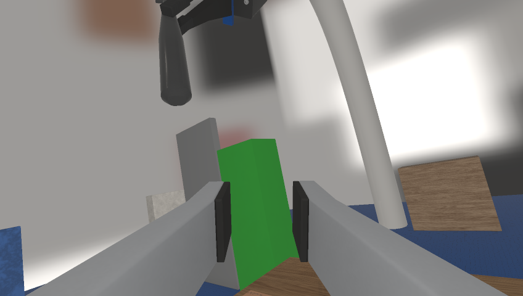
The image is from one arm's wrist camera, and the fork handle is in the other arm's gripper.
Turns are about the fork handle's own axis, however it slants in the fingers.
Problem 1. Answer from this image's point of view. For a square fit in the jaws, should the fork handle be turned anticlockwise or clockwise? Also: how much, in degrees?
anticlockwise, 6°
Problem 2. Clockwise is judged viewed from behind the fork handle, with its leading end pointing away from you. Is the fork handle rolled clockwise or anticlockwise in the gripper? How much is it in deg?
anticlockwise, 6°
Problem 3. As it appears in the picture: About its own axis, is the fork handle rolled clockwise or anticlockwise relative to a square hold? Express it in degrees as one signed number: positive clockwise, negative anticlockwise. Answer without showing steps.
6
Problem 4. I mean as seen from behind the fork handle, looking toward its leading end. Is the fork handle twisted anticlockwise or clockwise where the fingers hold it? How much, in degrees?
anticlockwise, 6°
